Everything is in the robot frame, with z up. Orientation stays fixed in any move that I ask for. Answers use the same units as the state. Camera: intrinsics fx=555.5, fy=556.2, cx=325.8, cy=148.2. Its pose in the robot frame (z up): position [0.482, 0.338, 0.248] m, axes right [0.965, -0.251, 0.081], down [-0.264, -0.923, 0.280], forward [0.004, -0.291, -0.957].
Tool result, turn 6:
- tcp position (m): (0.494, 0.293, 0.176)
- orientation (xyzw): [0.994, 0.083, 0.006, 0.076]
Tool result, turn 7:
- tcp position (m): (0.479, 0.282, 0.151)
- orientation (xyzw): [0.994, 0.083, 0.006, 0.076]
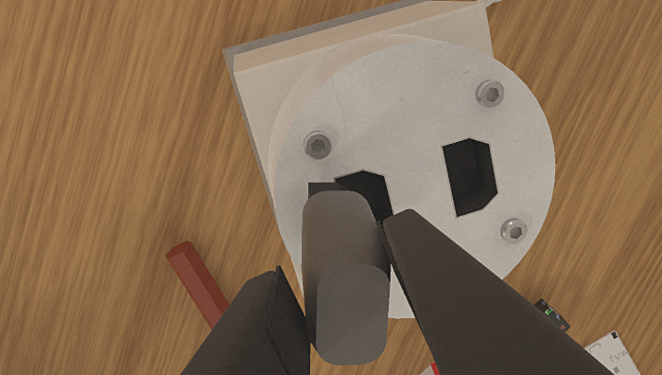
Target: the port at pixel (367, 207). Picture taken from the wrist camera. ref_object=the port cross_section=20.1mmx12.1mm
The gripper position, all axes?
(0.479, 0.282, 0.151)
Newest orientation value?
[0.994, 0.083, 0.006, 0.076]
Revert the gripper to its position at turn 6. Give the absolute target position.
(0.494, 0.293, 0.176)
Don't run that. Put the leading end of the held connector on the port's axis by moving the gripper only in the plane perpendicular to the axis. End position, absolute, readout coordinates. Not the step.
(0.489, 0.281, 0.150)
